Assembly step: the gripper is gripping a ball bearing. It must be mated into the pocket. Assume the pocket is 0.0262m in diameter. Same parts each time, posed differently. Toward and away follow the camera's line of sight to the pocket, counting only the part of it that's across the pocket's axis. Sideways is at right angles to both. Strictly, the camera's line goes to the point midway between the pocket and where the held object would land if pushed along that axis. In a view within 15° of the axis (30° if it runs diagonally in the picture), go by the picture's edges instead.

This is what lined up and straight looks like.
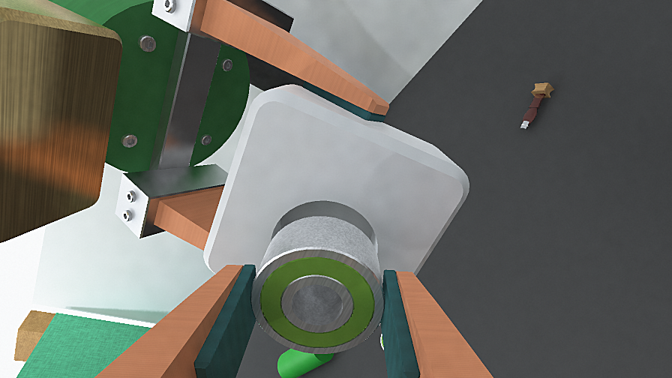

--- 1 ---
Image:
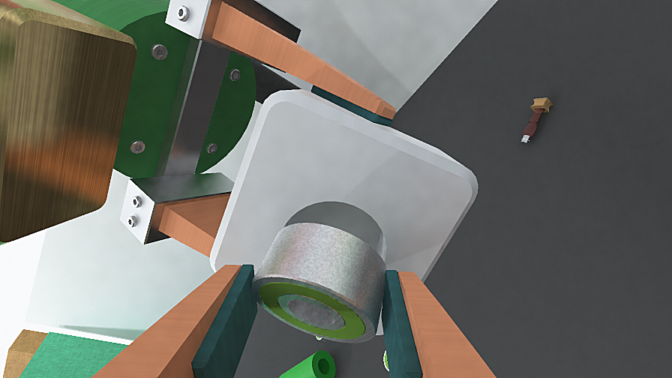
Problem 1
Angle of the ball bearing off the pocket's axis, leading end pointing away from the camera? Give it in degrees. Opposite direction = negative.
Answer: -28
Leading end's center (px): (329, 261)
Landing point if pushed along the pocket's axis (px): (330, 244)
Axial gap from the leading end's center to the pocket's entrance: 7 mm

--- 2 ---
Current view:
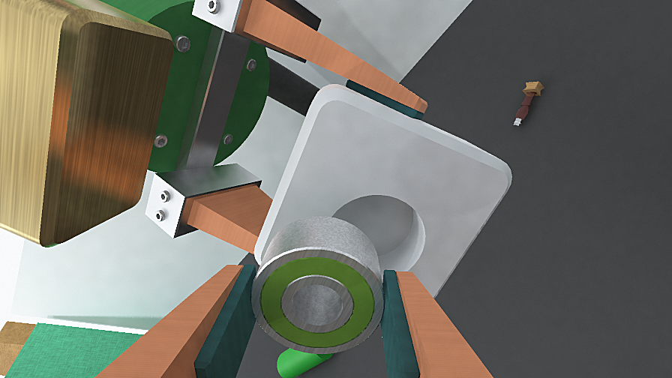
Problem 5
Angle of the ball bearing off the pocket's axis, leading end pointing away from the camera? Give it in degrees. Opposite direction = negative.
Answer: 0
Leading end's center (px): (321, 266)
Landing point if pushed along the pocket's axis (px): (322, 241)
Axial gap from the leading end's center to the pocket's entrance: 10 mm

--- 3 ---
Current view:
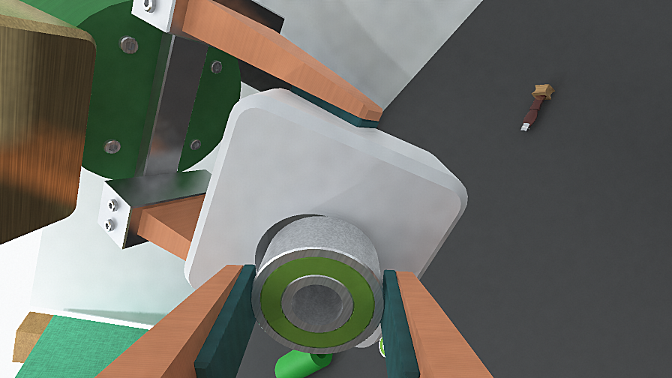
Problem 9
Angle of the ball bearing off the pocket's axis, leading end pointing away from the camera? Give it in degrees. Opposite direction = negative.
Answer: 0
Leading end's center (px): (321, 266)
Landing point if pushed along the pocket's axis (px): (322, 263)
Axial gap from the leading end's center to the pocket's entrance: 1 mm

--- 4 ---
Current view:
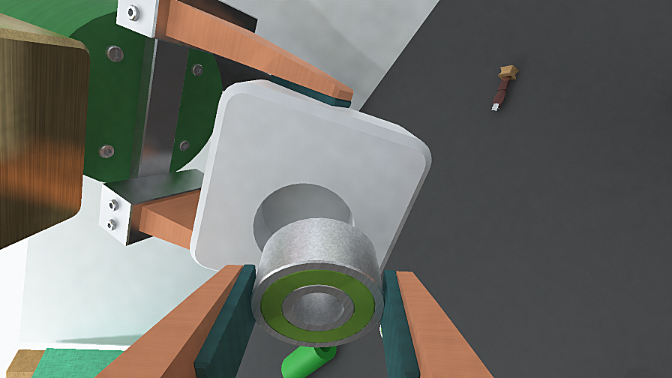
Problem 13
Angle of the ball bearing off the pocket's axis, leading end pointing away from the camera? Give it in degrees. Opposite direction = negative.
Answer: -11
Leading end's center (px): (319, 263)
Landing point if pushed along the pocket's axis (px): (320, 233)
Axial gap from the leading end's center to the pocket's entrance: 12 mm

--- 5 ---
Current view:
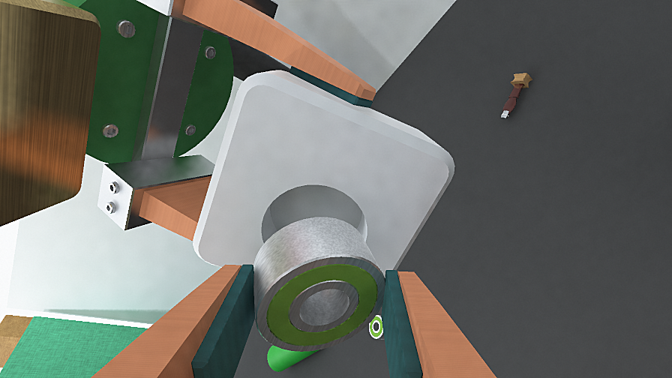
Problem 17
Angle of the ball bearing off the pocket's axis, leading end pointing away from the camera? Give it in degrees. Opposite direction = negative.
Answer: -5
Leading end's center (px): (312, 264)
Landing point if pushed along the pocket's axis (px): (314, 240)
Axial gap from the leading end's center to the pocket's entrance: 9 mm

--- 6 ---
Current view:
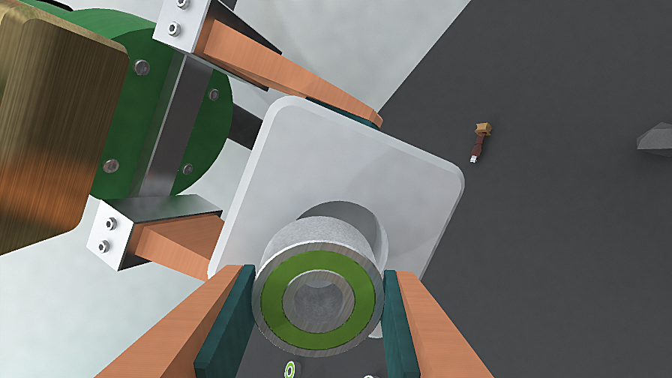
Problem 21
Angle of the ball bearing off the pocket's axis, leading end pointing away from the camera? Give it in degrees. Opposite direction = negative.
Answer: -3
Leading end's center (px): (318, 269)
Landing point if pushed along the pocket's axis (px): (316, 256)
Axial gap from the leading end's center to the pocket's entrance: 6 mm

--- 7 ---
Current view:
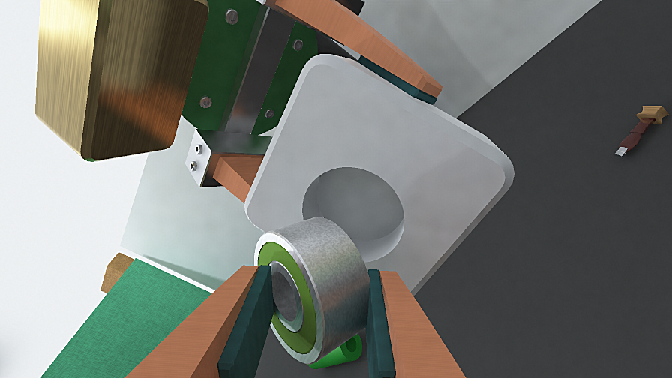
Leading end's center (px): (329, 274)
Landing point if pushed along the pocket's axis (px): (344, 241)
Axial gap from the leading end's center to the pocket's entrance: 14 mm
